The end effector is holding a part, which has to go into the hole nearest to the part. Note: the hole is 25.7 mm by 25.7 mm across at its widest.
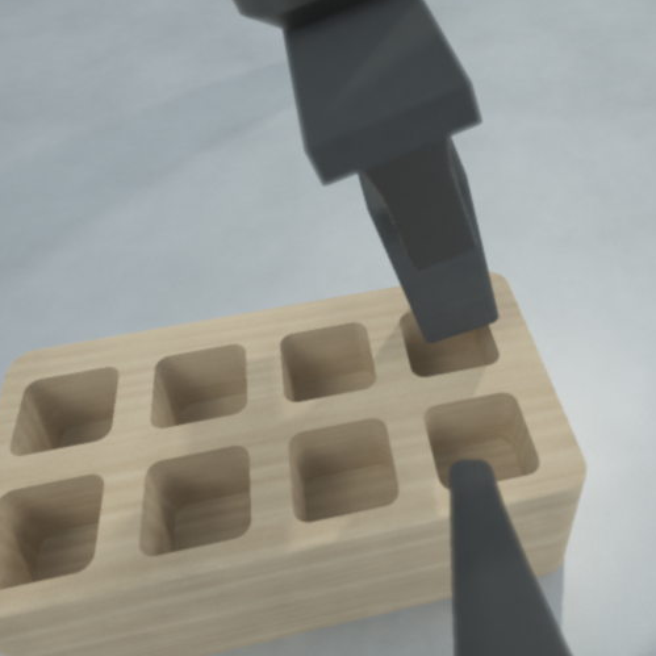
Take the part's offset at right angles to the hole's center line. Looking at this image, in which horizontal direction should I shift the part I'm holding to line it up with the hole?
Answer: To the left.

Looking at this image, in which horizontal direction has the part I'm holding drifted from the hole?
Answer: To the right.

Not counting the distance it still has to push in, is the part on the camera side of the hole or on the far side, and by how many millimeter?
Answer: On the far side, 8 mm.

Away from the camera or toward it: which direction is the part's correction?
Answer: Toward the camera.

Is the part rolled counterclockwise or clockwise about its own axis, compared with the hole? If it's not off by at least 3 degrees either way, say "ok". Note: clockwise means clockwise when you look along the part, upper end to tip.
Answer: ok

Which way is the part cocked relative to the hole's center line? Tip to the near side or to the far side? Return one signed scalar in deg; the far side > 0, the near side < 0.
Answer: 11.8

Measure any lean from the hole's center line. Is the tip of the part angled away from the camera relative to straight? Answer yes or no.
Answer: yes

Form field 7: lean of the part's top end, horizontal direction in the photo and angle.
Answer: Left, 9.7°
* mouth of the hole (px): [448, 337]
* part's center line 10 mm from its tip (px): [447, 284]
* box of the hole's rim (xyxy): [396, 299, 503, 380]
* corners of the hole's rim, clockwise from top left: [396, 314], [479, 299], [503, 362], [413, 380]
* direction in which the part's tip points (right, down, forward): [0.20, 0.51, 0.84]
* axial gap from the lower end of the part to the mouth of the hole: 0.006 m
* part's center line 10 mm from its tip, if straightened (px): [453, 278]
